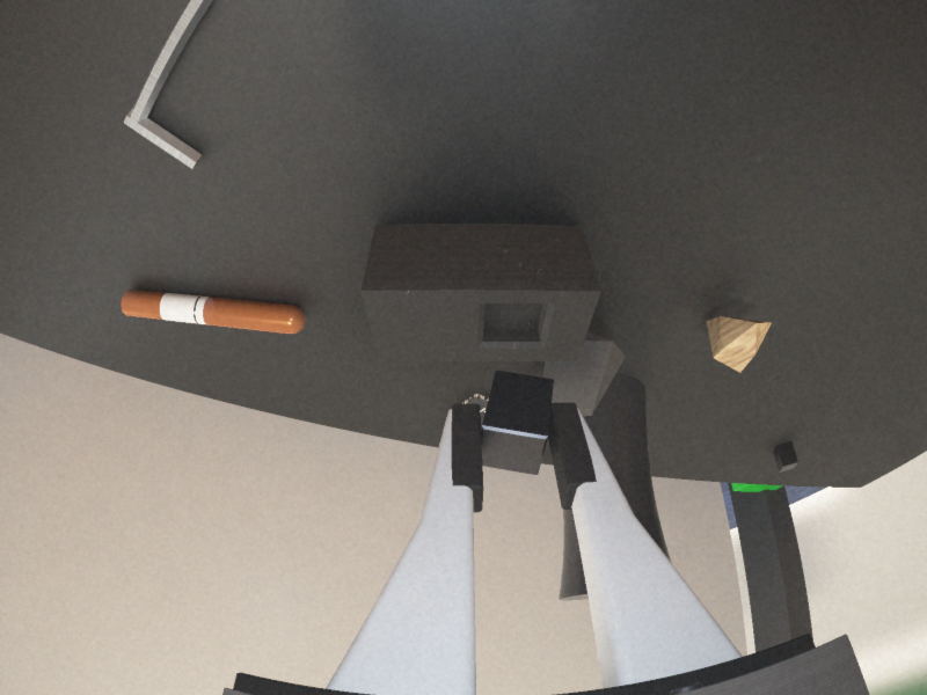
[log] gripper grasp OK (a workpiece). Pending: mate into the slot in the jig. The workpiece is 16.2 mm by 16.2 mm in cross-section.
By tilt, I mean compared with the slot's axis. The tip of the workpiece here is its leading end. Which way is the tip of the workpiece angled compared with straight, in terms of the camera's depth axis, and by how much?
Away from the camera, 16.9°
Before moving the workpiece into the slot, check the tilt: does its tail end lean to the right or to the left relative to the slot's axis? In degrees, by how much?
left, 10.0°
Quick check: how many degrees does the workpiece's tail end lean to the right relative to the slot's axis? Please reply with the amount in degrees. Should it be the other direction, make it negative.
-10.0
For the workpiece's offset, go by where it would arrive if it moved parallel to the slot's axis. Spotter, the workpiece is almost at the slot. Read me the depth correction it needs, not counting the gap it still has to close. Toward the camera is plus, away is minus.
-1.6 mm
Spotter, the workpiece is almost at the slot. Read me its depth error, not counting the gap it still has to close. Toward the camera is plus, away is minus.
+1.6 mm
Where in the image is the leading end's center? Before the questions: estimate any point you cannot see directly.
[521, 394]
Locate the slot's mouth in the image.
[514, 327]
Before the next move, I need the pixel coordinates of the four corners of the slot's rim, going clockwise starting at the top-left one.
[485, 307], [548, 307], [540, 345], [482, 345]
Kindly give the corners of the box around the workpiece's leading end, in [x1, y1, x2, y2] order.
[494, 370, 551, 415]
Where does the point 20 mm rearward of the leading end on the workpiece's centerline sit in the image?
[512, 447]
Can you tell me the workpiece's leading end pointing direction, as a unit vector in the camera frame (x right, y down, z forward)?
[0.21, -0.61, 0.77]
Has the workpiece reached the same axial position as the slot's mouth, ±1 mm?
no
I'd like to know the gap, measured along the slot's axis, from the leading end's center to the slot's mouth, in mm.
25.8 mm
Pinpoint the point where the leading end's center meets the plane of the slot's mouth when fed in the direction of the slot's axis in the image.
[515, 324]
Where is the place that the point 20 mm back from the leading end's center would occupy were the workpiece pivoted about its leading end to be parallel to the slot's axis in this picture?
[526, 458]
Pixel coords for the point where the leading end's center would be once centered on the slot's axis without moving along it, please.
[520, 396]
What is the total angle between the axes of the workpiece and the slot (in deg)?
19.6°
